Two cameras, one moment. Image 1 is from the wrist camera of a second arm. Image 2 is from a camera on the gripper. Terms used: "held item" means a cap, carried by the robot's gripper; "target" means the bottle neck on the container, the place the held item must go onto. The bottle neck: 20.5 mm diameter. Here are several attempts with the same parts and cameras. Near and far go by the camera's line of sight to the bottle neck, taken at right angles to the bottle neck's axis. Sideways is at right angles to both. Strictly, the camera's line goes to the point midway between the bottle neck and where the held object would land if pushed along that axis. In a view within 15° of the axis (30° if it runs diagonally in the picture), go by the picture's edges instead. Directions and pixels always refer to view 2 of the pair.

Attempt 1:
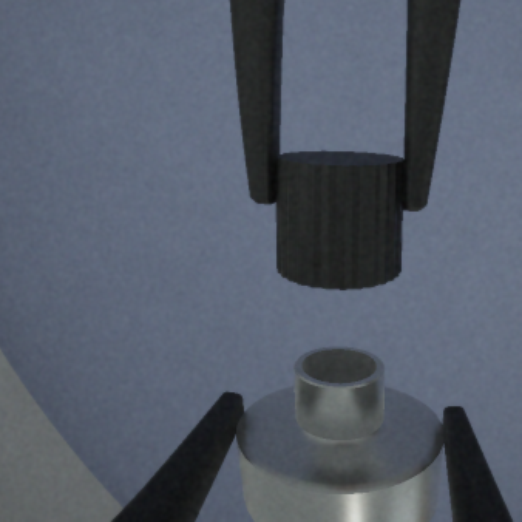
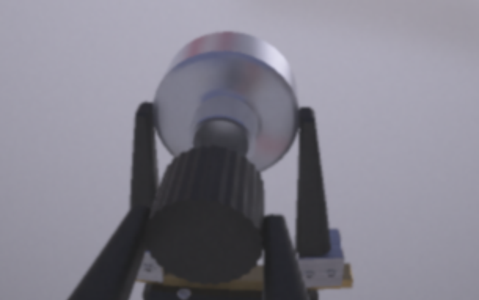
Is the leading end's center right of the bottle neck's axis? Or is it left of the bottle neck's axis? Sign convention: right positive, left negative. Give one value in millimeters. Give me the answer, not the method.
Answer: 0.0

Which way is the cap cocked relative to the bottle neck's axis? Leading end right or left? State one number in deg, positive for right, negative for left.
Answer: 0

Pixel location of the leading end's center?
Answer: (213, 187)

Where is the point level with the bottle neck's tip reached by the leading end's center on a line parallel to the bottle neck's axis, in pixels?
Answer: (220, 145)

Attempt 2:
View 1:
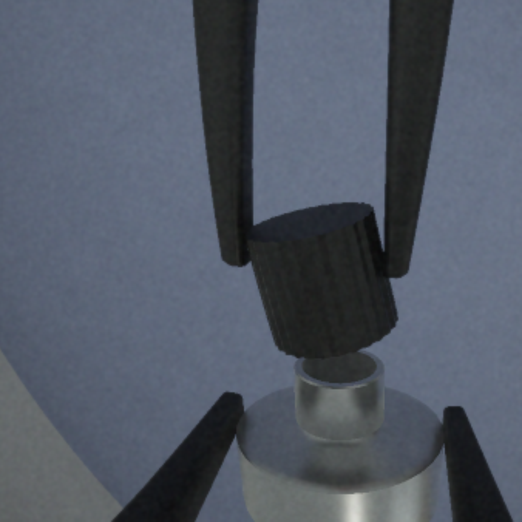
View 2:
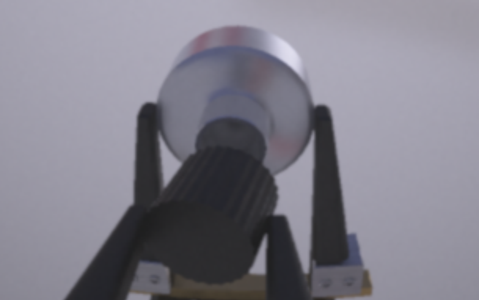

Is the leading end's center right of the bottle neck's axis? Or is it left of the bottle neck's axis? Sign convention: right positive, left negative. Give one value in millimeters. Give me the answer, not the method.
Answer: 0.8

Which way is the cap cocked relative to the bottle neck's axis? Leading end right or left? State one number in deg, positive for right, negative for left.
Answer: 13

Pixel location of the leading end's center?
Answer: (228, 187)

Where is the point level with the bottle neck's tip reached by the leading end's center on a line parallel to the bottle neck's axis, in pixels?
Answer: (231, 164)

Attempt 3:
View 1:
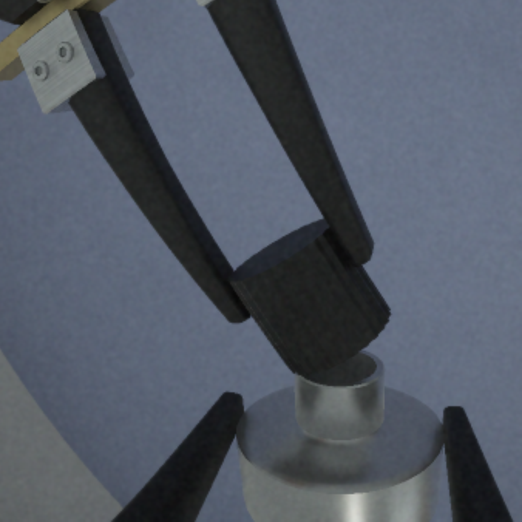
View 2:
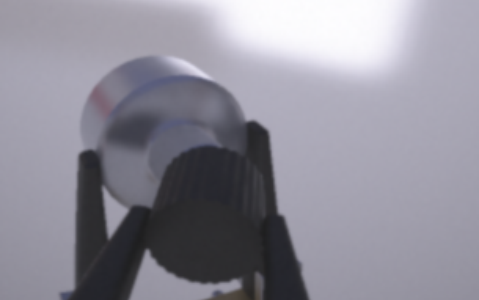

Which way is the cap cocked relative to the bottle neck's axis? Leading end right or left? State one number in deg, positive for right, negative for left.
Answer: 27

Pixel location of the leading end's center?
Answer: (213, 187)

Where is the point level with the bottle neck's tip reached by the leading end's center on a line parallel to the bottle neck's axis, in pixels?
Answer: (201, 176)
